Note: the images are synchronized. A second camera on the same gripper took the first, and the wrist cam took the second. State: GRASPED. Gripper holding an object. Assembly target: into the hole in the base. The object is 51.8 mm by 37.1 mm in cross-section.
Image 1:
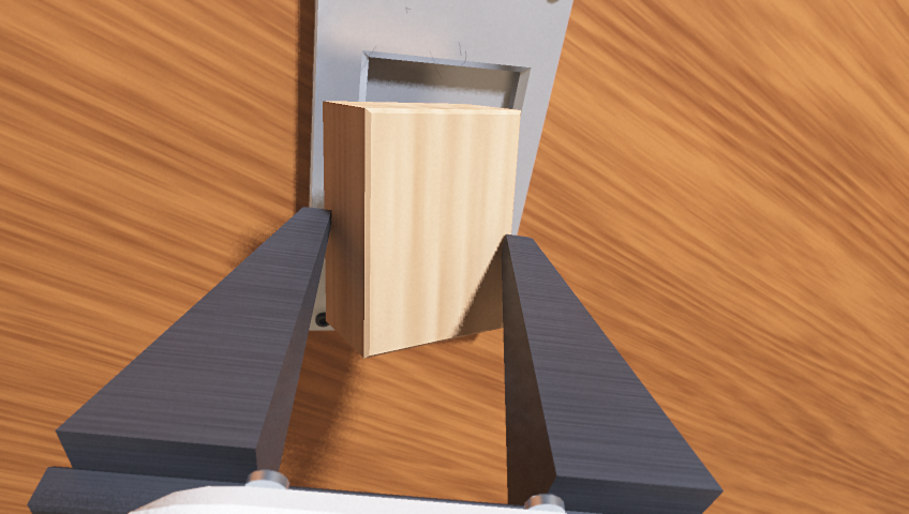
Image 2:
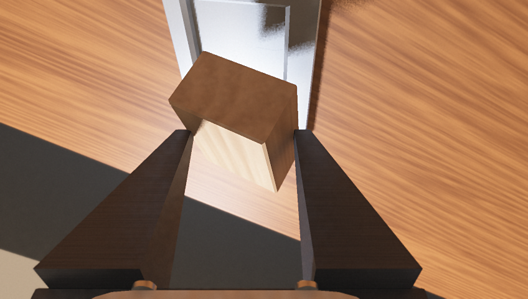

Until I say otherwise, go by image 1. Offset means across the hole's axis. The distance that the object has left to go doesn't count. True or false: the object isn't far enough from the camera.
True
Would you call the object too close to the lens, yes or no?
Yes
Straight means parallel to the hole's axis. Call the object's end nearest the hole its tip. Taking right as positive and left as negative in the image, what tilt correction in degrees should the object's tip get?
23°
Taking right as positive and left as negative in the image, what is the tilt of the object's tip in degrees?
-23°
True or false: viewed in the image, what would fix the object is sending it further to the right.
True
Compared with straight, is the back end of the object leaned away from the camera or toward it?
Toward the camera
